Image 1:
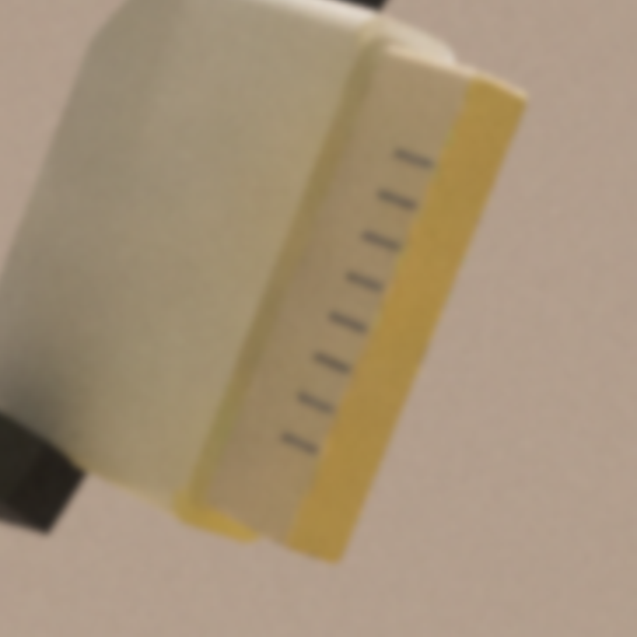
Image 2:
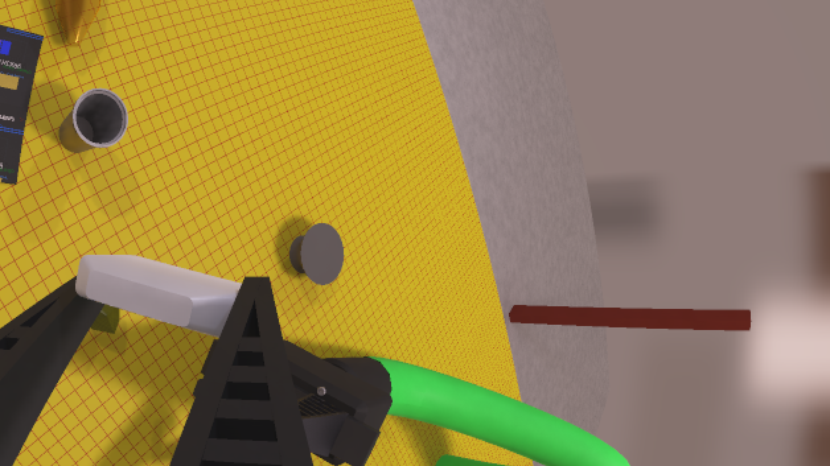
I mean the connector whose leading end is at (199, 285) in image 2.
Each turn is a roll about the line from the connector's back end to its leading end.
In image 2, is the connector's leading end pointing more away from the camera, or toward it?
away

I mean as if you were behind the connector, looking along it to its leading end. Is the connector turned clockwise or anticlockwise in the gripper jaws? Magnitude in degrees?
14° clockwise
